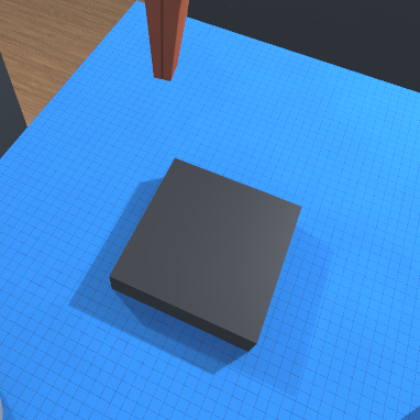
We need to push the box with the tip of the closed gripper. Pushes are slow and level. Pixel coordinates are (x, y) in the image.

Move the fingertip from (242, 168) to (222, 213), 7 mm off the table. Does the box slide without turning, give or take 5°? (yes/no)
yes
